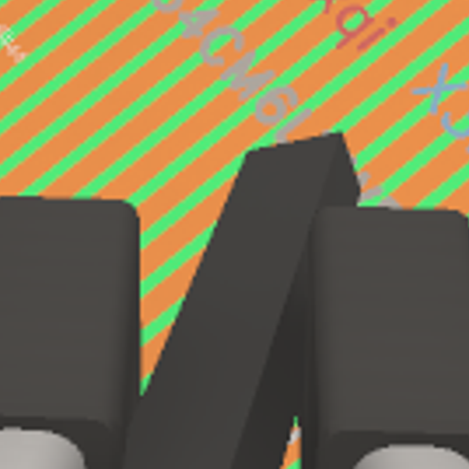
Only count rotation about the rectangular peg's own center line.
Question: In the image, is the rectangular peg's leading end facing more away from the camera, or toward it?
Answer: Away
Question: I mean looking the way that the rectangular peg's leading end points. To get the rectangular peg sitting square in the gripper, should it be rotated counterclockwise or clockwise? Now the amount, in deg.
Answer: Clockwise, 20°
